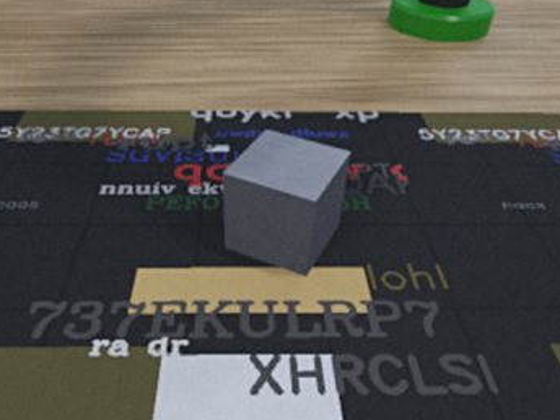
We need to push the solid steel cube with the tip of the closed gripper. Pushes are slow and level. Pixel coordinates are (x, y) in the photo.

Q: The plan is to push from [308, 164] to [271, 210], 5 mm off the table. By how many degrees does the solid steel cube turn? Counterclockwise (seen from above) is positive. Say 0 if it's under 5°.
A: 26
